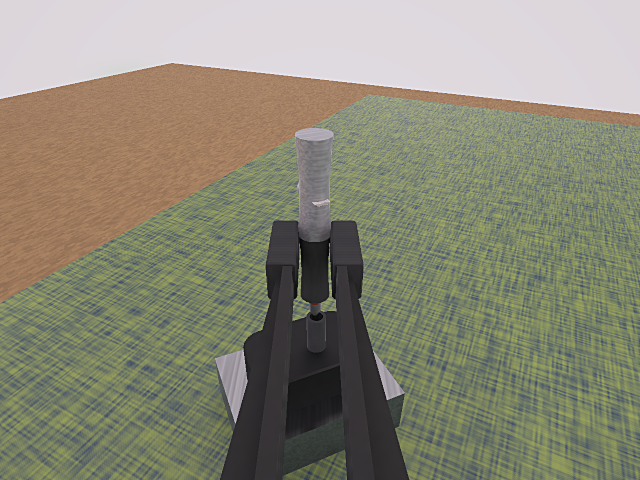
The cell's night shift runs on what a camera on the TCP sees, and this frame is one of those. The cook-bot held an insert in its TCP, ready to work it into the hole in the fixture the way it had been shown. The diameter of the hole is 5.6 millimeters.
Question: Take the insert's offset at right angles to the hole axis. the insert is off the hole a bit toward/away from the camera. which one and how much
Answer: away, 1.1 mm
